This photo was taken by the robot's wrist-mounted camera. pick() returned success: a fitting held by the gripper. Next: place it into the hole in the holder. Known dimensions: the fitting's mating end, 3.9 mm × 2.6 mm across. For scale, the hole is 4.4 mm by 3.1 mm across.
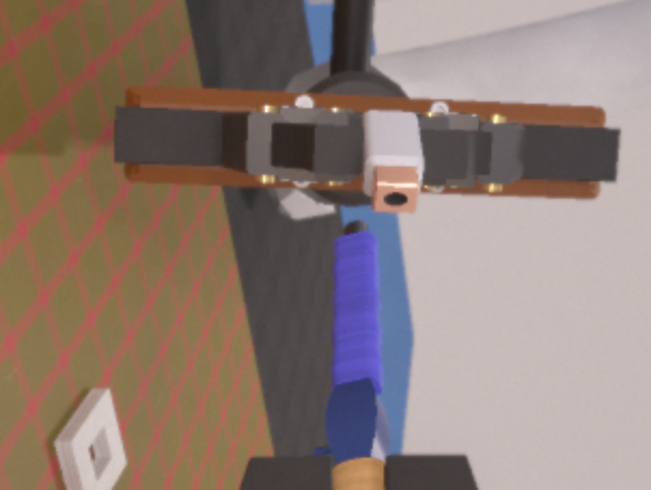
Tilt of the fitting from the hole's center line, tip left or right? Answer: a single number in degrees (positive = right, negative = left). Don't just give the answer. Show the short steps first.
Tip at (355, 226)
50 mm back along its center line: (358, 469)
If it were straight, that would be at (370, 482)
The difference has a component of 10.1 px left
At about 7.96 px/mm, that's 10.1 / 7.96 = 1.3 mm
Its back end leans asin(1.3 / 50) = 1° that way, so its tip points right
Answer: 1
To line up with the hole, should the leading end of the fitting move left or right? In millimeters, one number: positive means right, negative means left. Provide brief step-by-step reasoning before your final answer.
Tip at (355, 226), hole at (395, 199)
Gap along the axis ≈ 25.1 mm
Pushed straight in, it lands at (350, 137)
Its miss has a component of 40.0 px left
Scale that way ≈ 5.32 px/mm
Offset = 40.0 / 5.32 = 7.5 mm
Answer: 7.5
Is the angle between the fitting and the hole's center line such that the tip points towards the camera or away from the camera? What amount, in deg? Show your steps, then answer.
If it were straight, the fitting would be seen about 40° from end-on
It's seen about 37° from end-on
Its back end leans 40 - 37 = 3° towards the camera, so its tip points away from the camera
Answer: 3 deg away
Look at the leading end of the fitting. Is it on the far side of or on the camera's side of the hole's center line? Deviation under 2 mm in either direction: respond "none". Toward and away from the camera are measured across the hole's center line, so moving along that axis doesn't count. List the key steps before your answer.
Tip at (355, 226), hole at (395, 199)
Gap along the axis ≈ 25.1 mm
Pushed straight in, it lands at (350, 137)
Its miss has a component of 65.2 px towards the camera
Scale that way ≈ 4.27 px/mm
Offset = 65.2 / 4.27 = 15.3 mm
Answer: Camera's side
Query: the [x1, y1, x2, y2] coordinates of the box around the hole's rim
[384, 193, 407, 205]
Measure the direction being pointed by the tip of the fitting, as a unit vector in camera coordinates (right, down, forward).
[-0.01, -0.63, 0.78]
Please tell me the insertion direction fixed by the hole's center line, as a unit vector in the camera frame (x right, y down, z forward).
[-0.04, -0.67, 0.74]
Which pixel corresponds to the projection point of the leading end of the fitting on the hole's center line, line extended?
(405, 289)
